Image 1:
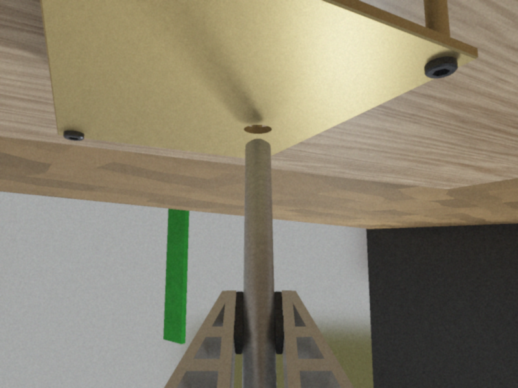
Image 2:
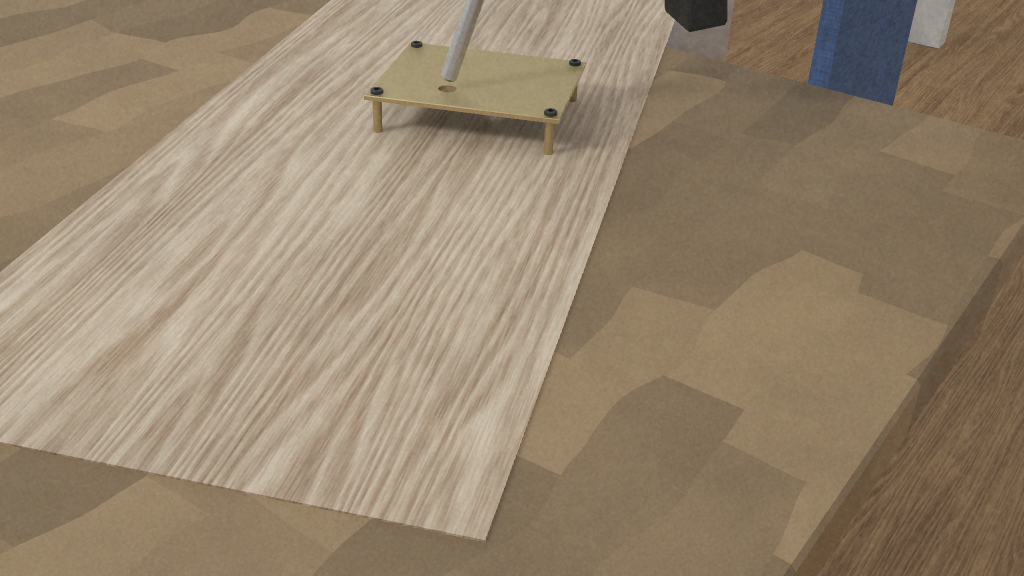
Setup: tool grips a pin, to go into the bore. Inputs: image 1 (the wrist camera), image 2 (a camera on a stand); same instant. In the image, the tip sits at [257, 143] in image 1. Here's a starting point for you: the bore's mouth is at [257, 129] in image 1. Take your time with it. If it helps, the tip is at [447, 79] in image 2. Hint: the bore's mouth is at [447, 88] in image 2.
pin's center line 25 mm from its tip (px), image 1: [258, 207]
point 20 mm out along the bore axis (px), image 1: [257, 184]
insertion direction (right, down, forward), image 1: [0.00, -0.99, 0.15]
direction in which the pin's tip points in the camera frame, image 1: [-0.01, -0.89, 0.45]
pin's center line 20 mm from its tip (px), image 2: [459, 45]
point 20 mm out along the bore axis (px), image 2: [447, 53]
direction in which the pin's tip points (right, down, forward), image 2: [-0.34, 0.83, 0.44]
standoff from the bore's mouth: 5.3 mm
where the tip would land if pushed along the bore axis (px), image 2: [447, 88]
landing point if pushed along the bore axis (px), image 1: [258, 129]

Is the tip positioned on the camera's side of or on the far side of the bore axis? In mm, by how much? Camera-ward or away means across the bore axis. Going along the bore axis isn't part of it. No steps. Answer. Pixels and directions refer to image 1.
0.1 mm to the camera's side

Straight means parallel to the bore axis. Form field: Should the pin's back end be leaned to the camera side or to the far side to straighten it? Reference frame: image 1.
The back end should be leaned 18° to the far side.

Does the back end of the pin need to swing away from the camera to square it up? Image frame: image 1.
Yes
